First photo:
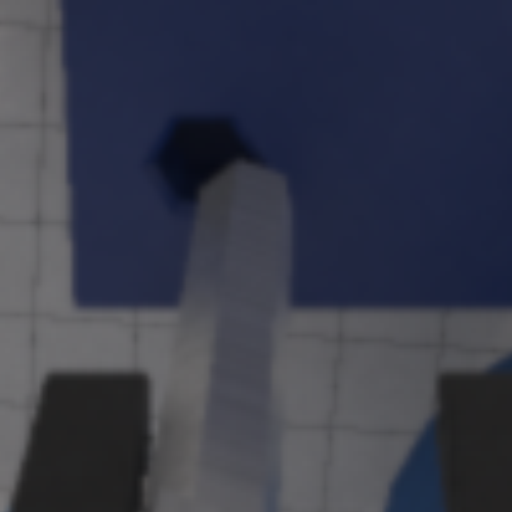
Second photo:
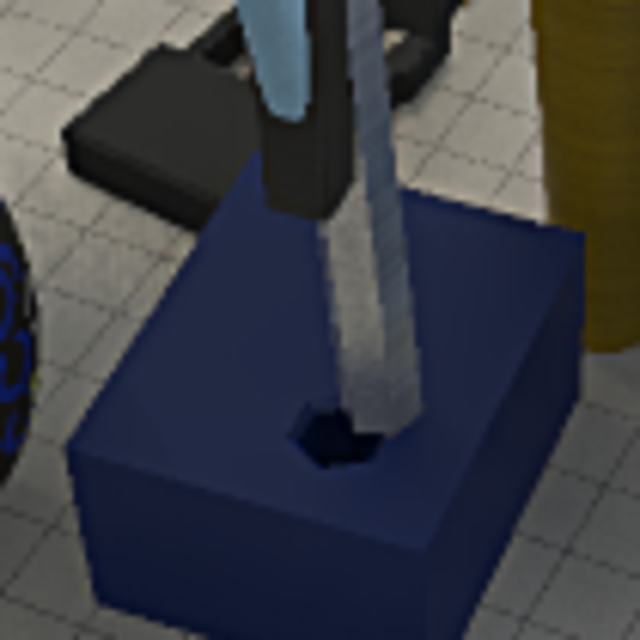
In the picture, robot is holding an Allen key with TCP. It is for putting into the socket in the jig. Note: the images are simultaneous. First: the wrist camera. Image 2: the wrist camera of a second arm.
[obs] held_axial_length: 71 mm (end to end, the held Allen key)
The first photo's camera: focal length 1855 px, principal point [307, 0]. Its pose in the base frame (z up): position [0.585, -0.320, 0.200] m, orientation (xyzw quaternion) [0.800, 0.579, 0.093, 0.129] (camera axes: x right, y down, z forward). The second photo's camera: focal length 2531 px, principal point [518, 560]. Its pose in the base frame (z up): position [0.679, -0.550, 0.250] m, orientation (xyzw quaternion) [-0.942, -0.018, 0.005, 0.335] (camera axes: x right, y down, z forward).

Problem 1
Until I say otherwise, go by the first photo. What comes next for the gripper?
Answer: Tilt the Allen key's tail end 2.6° farther from the camera, pivoting on its leading end. Turn it 19.7° counterclockwise, as seen from its tail end. Shift the Allen key 5 mm left and 3 mm closer to the camera. Then slide it straight in.
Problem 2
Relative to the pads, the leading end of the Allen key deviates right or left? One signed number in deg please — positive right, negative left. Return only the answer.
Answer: 0.6
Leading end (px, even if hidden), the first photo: [247, 202]
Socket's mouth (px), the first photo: [204, 166]
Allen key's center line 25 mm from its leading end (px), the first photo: [235, 311]
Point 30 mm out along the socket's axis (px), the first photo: [185, 309]
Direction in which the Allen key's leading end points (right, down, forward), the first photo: [0.01, -0.27, 0.96]
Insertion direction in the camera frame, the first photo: [0.00, -0.31, 0.95]
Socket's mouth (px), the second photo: [340, 430]
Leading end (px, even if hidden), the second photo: [382, 410]
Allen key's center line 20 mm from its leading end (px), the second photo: [367, 288]
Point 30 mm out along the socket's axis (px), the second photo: [325, 243]
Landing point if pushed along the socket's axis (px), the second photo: [383, 413]
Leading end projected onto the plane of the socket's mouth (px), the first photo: [247, 200]
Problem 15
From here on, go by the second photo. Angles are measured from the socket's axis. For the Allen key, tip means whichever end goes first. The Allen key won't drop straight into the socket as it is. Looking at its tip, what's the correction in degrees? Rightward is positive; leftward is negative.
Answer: -2.7°
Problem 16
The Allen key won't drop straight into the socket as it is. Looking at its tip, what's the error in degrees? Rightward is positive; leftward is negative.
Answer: +2.7°
